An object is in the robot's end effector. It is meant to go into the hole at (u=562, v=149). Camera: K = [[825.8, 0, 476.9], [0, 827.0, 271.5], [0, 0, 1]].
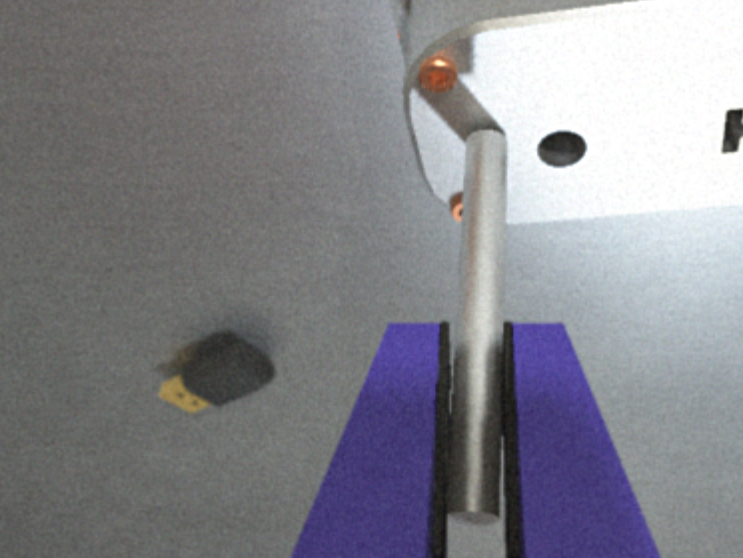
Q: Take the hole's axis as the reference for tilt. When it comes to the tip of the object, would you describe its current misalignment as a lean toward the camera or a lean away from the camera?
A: Toward
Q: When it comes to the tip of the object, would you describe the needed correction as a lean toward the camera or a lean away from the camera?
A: Away
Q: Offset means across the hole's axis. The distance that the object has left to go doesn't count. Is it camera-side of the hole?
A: Yes.
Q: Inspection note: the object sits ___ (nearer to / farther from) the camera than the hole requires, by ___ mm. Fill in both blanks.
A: Nearer to, 2.3 mm
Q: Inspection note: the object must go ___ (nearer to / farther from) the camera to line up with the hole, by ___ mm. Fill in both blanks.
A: Farther from, 2.3 mm
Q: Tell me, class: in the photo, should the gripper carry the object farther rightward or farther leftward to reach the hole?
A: It should carry it farther rightward.
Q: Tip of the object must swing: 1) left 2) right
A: 1
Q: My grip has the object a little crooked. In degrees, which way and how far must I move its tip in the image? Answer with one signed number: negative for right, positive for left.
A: 3°
